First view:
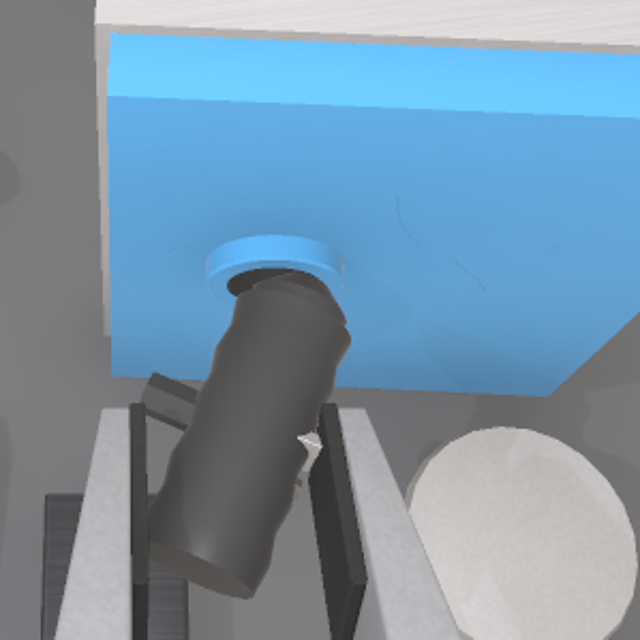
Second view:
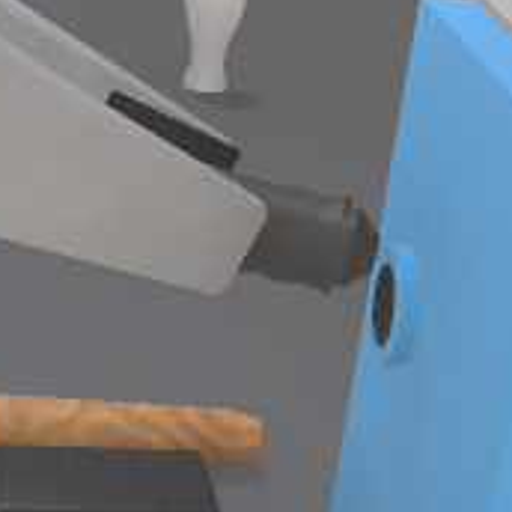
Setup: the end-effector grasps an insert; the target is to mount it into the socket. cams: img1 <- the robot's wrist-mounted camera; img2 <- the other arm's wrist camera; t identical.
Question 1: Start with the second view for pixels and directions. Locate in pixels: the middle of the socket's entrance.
(383, 305)
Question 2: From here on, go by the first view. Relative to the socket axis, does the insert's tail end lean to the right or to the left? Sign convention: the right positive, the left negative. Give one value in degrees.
-20.7
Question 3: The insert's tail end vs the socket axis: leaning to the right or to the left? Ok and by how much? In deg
Left, 20.7°
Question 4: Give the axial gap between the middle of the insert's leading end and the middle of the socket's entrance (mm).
3.7 mm
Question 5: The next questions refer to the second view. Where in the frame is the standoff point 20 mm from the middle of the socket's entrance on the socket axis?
(263, 298)
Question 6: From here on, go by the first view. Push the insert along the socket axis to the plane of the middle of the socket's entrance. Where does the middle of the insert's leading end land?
(306, 259)
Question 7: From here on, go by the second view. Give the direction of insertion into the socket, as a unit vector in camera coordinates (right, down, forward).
[0.99, 0.05, 0.12]
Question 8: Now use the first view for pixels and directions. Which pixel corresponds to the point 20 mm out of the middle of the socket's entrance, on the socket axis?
(276, 421)
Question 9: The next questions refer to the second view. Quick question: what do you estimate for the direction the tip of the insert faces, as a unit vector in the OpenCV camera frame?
[0.95, 0.24, -0.19]
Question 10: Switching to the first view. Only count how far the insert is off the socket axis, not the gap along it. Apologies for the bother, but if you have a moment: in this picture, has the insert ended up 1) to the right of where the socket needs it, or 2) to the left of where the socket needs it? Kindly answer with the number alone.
1
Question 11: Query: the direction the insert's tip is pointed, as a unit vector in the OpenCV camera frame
[0.40, -0.78, 0.47]
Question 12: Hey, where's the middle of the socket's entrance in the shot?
(274, 286)
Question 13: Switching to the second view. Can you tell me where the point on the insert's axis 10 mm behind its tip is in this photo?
(314, 240)
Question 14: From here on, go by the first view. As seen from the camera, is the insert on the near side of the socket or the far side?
near
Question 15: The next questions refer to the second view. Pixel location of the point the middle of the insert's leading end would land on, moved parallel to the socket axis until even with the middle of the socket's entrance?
(398, 255)
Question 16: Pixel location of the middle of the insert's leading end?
(375, 254)
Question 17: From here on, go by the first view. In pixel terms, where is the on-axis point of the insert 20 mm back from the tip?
(256, 414)
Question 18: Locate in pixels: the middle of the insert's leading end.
(307, 284)
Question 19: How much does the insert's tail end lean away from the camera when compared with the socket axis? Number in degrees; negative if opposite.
-4.7
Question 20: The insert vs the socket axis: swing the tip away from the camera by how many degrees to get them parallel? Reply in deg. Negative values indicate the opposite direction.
-4.7
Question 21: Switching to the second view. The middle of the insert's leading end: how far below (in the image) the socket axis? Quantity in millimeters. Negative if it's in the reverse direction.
-8.2
